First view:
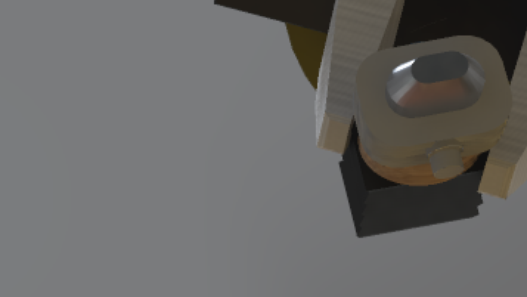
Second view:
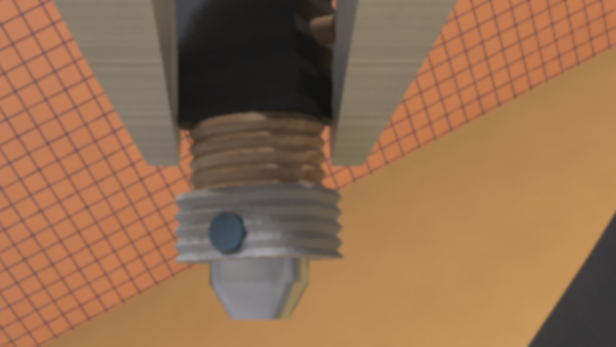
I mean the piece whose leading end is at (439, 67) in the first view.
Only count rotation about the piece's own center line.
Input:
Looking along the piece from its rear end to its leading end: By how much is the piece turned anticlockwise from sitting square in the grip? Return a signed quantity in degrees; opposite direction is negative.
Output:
-29.2

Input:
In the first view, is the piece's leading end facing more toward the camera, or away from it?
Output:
Toward
